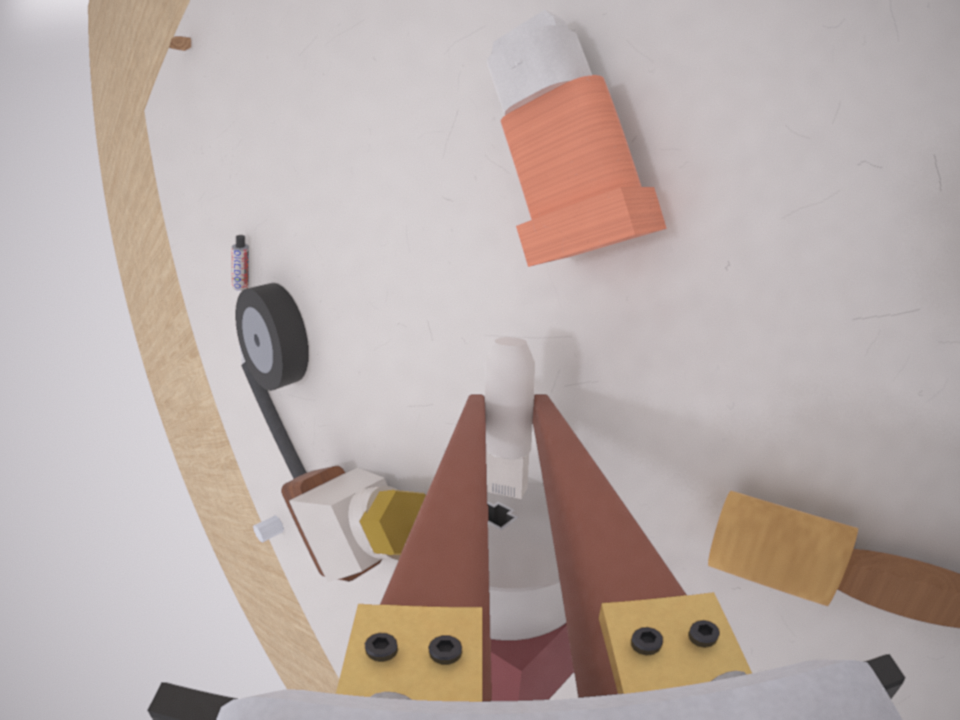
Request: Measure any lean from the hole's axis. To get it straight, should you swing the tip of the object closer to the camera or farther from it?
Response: farther
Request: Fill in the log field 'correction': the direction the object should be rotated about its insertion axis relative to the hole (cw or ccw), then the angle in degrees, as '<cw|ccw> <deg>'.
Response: cw 20
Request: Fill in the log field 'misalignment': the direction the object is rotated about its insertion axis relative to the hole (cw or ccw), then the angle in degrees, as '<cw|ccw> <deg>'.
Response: ccw 20
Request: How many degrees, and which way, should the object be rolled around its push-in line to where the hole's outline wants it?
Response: 20° clockwise.
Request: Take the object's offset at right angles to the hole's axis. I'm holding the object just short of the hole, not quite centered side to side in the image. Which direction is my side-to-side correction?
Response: Leftward.
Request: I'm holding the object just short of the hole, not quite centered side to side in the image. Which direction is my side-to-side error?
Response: Rightward.
